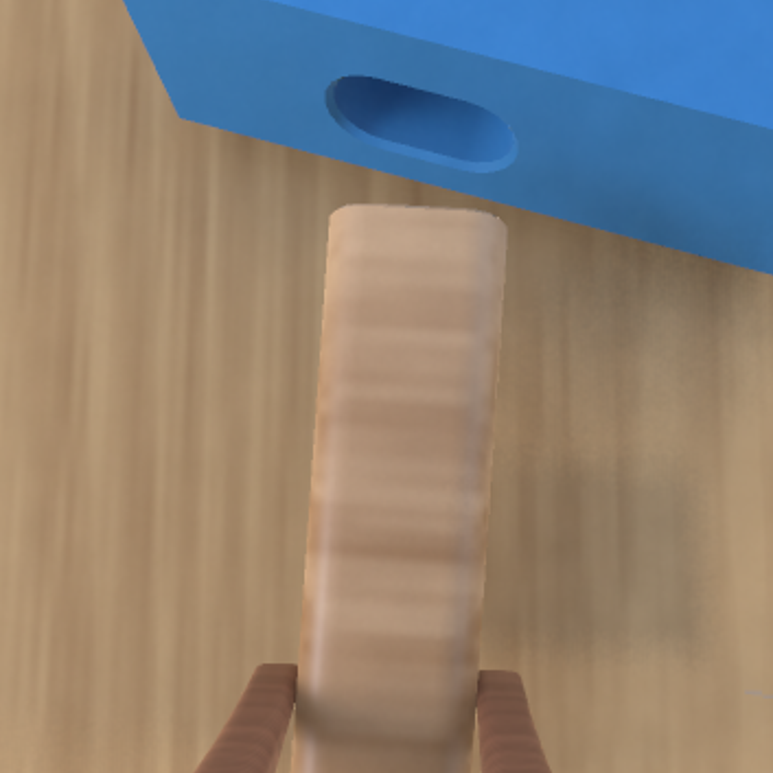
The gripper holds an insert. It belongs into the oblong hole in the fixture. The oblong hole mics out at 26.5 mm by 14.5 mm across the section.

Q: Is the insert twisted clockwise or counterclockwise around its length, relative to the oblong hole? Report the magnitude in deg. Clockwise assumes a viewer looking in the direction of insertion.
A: 0°
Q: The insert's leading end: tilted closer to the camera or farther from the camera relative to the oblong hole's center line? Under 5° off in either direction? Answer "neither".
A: neither
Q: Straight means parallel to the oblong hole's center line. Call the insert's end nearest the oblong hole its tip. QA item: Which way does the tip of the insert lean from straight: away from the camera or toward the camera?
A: The tip leans 4° toward the camera.
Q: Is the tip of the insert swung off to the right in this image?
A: No.
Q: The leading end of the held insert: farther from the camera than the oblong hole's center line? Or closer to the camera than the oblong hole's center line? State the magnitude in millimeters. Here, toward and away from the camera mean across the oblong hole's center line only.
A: Closer, 6.2 mm
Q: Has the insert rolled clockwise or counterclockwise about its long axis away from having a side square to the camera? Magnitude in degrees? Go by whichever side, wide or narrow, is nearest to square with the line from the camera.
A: Counterclockwise, 3°
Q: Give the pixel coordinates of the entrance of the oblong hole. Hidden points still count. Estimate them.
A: [420, 126]
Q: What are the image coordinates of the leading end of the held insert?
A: [418, 222]
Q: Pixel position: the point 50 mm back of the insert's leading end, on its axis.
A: [392, 597]
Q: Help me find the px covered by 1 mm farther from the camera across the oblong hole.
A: 4.0
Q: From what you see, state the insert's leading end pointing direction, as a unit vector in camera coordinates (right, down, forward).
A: [0.07, -1.00, 0.02]
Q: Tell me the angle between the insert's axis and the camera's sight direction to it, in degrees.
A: 69°
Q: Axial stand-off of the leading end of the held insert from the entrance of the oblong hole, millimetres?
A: 16.5 mm
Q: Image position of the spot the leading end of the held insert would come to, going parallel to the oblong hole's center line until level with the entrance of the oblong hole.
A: [452, 110]
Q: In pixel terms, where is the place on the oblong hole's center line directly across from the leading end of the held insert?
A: [388, 233]
